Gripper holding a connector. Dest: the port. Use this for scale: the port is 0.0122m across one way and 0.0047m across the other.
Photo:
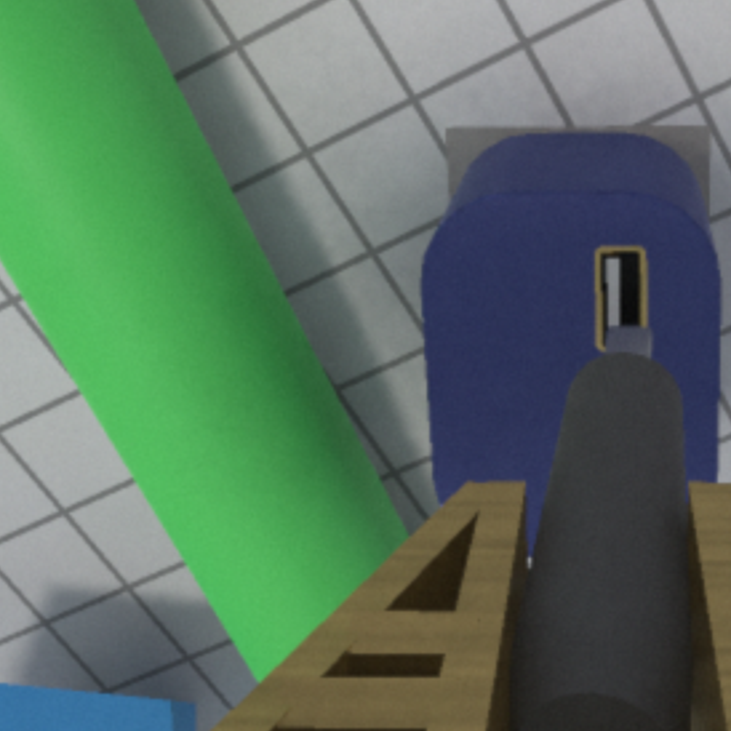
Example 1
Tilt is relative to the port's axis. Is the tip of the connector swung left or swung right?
It's swung right.
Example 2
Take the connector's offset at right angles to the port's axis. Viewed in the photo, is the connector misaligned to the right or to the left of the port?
Right
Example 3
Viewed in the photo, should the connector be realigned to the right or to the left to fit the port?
Left
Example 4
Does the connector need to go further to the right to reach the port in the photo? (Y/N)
N
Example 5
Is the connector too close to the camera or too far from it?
Too far
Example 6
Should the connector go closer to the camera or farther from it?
Closer
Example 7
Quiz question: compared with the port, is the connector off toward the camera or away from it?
Away from it
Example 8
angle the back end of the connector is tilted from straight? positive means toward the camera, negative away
+5°
